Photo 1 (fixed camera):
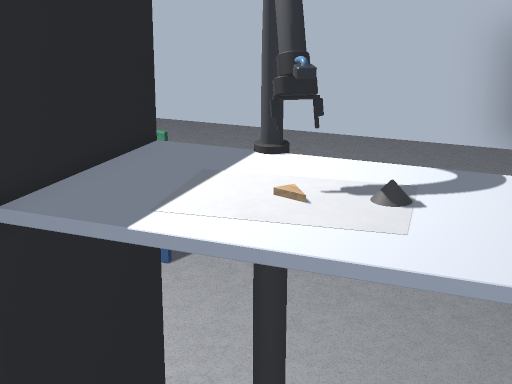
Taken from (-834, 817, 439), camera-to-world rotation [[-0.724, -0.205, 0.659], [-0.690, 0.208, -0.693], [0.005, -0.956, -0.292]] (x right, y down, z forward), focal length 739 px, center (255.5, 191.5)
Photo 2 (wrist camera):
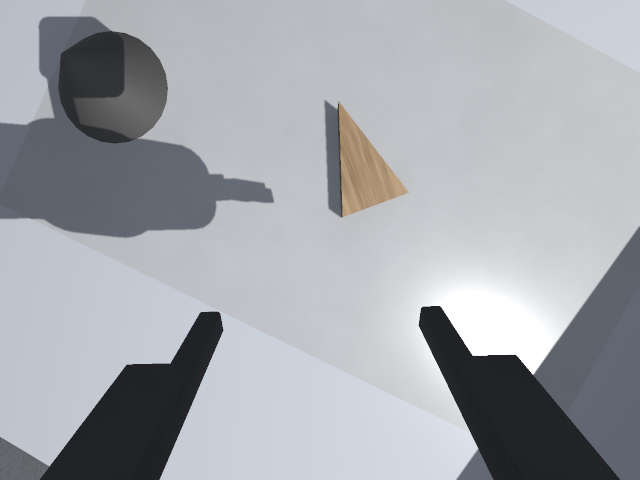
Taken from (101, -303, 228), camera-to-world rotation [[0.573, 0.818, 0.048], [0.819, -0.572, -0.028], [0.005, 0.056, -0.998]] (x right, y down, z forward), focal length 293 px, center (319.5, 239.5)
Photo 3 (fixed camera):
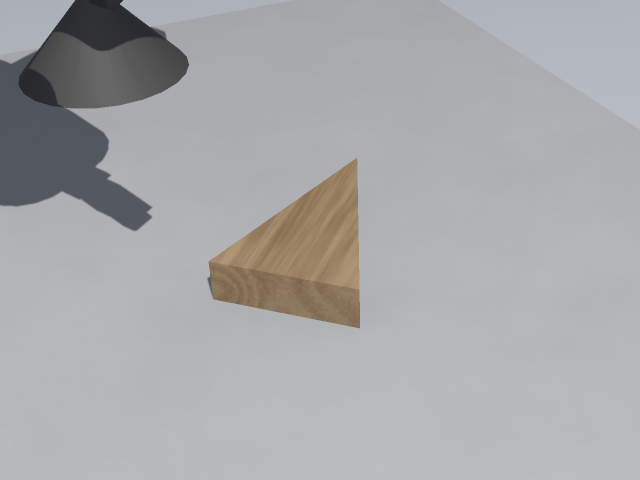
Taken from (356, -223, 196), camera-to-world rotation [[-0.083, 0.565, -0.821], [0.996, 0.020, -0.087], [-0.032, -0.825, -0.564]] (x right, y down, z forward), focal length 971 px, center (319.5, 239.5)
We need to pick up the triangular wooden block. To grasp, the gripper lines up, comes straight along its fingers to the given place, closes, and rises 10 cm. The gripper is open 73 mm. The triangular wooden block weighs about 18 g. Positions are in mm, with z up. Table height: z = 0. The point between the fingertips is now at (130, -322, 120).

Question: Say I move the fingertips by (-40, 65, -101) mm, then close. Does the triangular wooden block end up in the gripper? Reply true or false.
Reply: false

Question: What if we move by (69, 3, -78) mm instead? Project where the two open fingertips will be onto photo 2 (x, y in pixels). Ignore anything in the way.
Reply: (327, 362) and (439, 359)
